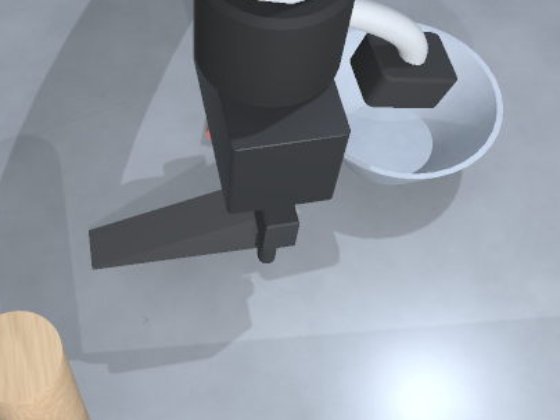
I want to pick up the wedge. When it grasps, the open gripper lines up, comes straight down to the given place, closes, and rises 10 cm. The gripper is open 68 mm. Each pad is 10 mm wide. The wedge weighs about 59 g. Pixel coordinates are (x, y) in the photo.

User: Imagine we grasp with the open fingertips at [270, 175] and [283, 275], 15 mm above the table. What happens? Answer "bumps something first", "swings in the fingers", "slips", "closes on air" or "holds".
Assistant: holds
